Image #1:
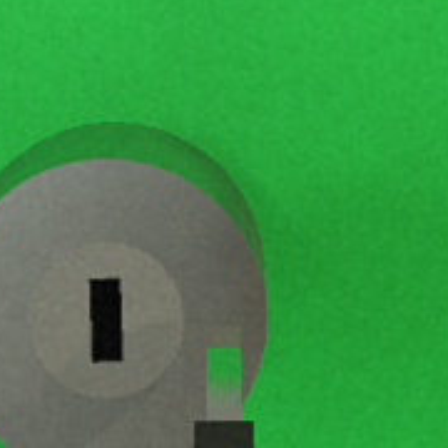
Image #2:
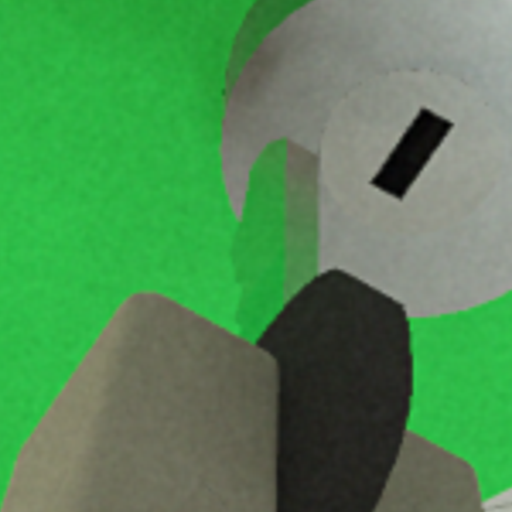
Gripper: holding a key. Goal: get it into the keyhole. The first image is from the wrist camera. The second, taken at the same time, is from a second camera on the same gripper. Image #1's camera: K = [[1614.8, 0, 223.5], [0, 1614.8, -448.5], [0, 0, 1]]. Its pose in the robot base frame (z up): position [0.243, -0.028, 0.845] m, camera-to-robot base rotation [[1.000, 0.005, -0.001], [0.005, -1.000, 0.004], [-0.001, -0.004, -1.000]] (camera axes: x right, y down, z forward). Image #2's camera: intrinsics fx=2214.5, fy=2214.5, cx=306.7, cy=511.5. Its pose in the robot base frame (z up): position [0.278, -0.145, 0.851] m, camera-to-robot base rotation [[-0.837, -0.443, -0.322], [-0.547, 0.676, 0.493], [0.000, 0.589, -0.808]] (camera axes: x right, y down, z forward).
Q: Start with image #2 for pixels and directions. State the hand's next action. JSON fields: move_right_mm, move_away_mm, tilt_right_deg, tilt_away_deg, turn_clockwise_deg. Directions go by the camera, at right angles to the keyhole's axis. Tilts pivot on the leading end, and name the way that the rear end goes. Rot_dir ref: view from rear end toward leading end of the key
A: {"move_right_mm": 9.2, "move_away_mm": 3.6, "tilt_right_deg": 0, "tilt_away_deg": 0, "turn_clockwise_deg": -2}
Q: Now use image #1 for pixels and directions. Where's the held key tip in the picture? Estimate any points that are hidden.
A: (223, 339)
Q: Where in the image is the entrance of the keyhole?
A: (106, 320)
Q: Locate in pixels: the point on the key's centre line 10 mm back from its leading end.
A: (223, 408)
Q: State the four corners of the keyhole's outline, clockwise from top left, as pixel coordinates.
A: (88, 278), (120, 277), (123, 361), (91, 362)
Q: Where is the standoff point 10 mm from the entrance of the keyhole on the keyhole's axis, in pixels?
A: (96, 382)
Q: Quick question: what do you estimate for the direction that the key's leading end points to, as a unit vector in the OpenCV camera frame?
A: [0.00, 0.00, 1.00]
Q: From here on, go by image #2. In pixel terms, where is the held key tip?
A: (274, 164)
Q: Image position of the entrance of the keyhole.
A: (411, 153)
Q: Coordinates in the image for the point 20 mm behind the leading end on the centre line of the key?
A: (270, 323)
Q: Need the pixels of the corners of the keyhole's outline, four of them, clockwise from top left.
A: (422, 105), (454, 123), (400, 200), (369, 183)
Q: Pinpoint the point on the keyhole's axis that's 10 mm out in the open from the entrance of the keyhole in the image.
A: (417, 224)
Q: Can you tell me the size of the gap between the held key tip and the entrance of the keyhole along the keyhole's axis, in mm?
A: 8 mm
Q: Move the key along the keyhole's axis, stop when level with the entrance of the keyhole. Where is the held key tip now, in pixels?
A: (275, 109)
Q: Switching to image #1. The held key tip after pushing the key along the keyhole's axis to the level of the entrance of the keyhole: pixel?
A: (224, 292)
